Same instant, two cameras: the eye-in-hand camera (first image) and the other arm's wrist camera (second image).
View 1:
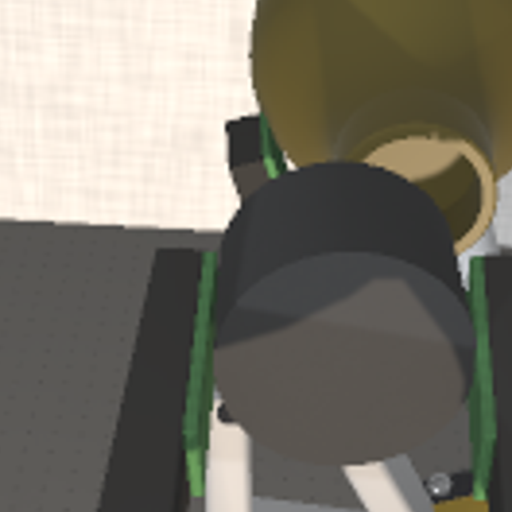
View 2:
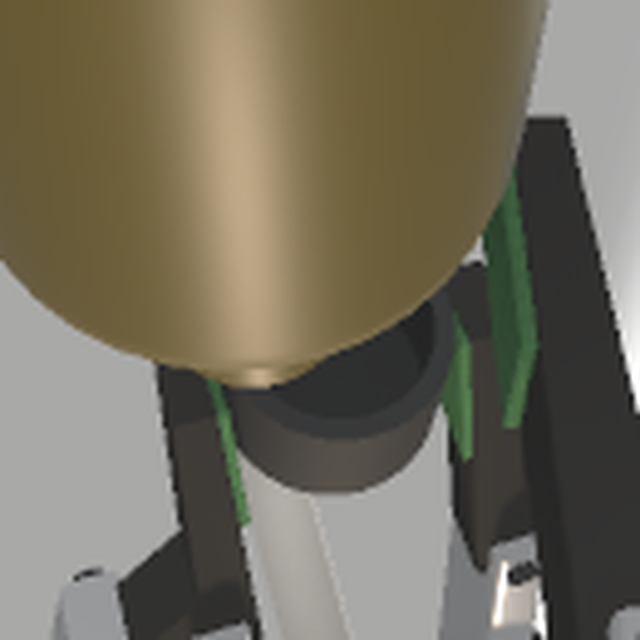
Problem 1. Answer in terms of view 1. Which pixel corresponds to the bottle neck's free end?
(415,198)
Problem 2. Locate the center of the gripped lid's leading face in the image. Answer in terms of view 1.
(337,264)
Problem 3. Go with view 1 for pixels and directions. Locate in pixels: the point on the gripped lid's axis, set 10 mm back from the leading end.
(342,315)
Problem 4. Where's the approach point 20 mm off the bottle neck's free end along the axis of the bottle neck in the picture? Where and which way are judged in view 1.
(422,288)
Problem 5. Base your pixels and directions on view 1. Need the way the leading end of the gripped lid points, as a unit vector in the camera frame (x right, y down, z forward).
[-0.07, -0.51, 0.86]
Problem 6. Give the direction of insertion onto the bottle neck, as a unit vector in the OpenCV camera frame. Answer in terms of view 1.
[-0.01, -0.51, 0.86]
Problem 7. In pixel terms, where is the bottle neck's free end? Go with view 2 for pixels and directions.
(253,293)
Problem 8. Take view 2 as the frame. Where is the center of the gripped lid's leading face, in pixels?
(337,324)
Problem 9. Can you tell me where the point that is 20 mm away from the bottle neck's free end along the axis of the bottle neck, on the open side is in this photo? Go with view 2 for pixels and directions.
(259,366)
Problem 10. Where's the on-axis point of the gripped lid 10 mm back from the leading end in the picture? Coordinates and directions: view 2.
(332,359)
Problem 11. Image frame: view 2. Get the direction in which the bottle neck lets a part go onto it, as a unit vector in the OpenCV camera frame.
[-0.02, -0.52, -0.85]
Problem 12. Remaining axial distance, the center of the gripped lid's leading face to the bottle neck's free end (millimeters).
16.8 mm
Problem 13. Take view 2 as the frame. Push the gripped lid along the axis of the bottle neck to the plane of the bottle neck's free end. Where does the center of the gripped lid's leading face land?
(338,260)
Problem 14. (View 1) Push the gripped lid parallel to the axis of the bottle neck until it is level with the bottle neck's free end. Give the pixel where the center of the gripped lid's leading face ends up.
(339,190)
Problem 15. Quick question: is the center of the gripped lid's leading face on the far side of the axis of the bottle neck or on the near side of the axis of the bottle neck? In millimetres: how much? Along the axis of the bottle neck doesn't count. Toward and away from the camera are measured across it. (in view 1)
1.4 mm to the near side
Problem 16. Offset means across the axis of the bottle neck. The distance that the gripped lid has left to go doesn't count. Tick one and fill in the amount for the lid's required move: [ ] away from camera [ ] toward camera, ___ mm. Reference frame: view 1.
Away from camera, 1.4 mm
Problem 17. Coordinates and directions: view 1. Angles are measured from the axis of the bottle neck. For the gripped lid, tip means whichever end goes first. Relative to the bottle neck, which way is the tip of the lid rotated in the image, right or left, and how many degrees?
Left, 3.5 degrees
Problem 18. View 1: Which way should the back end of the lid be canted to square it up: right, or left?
It should be canted left.
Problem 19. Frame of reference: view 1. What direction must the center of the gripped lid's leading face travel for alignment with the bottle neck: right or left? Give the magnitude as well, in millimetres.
9.2 mm right
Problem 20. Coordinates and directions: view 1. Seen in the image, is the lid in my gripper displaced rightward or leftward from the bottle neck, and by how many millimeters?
Leftward, 9.2 mm
